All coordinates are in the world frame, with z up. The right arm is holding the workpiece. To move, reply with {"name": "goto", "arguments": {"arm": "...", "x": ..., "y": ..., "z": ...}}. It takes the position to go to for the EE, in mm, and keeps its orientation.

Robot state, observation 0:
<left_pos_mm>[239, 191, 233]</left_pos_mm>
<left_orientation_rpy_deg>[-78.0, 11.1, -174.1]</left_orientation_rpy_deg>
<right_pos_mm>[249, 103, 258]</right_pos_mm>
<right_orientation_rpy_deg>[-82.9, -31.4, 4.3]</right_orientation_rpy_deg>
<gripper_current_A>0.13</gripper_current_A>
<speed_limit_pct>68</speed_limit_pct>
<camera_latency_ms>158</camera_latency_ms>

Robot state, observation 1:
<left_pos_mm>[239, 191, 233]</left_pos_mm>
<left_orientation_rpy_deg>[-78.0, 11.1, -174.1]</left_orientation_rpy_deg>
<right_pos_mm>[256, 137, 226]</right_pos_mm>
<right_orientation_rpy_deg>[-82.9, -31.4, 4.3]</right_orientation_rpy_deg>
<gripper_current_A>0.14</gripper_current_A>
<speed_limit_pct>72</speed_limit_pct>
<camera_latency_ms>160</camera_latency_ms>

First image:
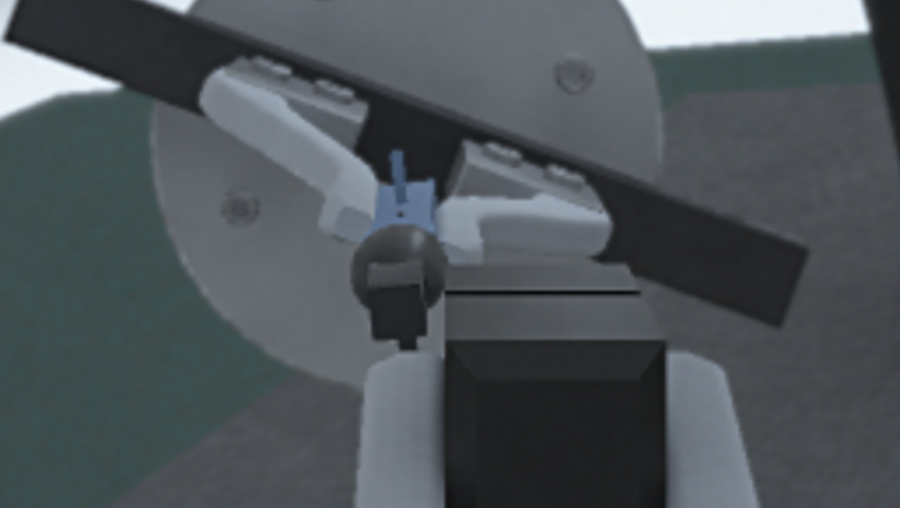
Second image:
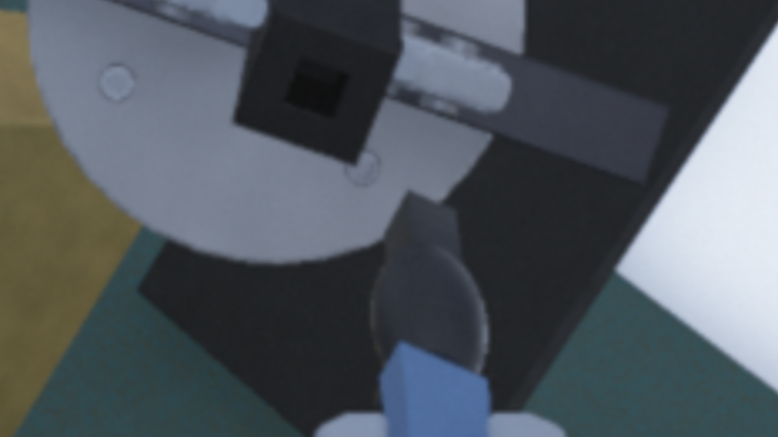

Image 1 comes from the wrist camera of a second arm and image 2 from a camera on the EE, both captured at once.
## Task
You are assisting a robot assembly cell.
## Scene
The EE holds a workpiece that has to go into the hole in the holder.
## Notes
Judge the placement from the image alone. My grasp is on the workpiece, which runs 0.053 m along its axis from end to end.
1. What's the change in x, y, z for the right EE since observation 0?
[7, 34, -32]
